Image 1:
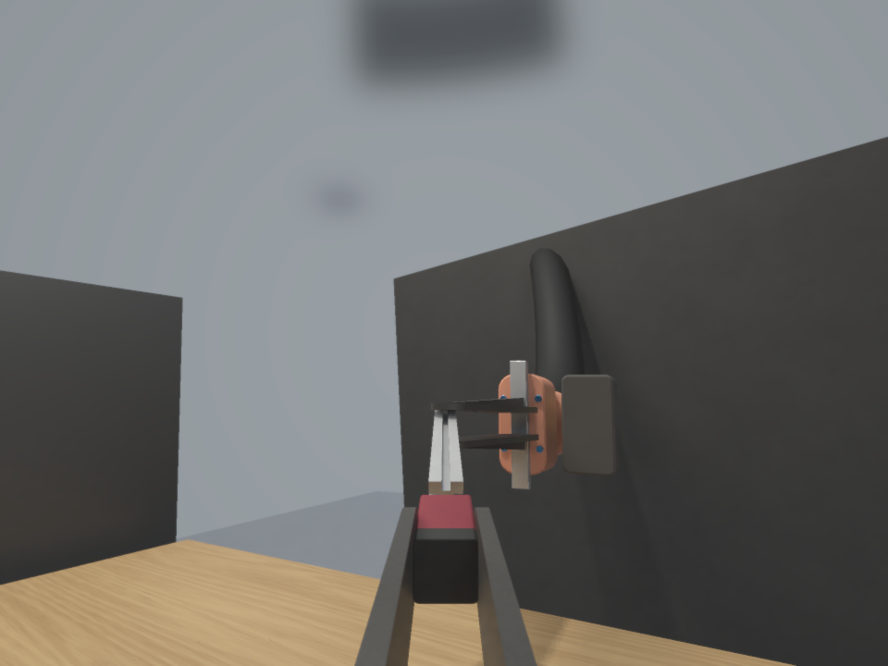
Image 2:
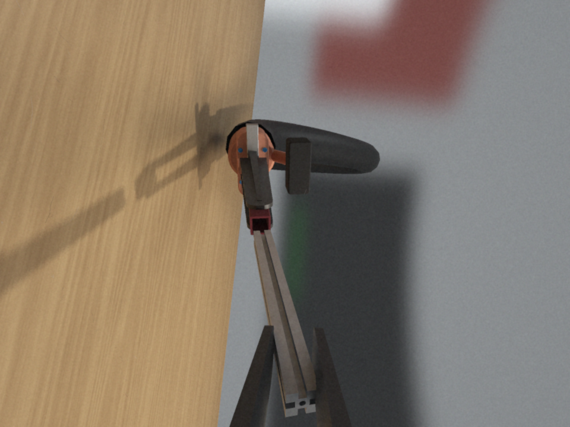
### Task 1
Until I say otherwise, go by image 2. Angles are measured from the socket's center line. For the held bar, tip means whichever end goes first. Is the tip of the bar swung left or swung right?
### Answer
It's swung left.
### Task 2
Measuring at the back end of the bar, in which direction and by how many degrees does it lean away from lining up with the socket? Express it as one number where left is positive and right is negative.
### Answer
-3°
